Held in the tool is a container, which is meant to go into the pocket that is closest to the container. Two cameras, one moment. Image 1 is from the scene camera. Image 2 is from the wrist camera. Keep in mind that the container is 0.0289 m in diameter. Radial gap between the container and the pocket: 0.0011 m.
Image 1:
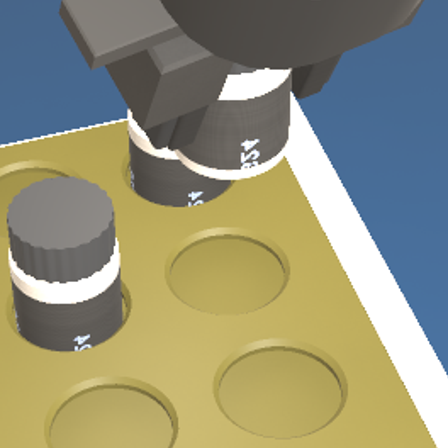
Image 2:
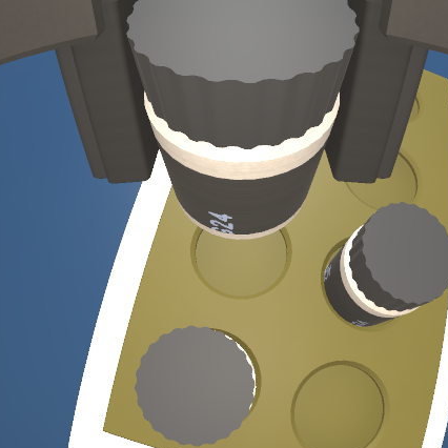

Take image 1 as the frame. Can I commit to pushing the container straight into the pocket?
Yes. It's lined up and straight, so guide it straight in.
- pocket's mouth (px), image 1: (226, 270)
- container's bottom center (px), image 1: (230, 146)
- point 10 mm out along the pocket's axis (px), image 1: (227, 243)
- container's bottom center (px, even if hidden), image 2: (241, 181)
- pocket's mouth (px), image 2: (241, 249)
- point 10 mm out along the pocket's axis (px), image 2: (241, 238)
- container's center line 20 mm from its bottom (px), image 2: (241, 127)
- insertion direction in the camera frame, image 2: [0.00, 0.15, 0.99]
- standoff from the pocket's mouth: 44.2 mm
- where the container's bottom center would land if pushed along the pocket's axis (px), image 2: (241, 246)
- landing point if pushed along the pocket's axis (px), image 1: (228, 271)
